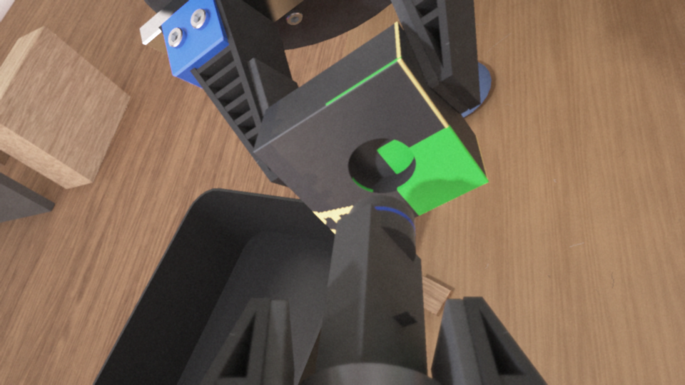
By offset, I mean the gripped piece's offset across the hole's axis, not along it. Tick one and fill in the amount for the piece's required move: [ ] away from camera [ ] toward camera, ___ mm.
Toward camera, 3.9 mm

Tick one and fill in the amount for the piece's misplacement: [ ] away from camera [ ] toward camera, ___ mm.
Away from camera, 3.9 mm

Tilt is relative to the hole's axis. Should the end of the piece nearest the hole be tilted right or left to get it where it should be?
left

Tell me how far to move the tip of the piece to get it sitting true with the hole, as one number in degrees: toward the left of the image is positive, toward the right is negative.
2°

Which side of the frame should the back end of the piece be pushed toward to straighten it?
Right
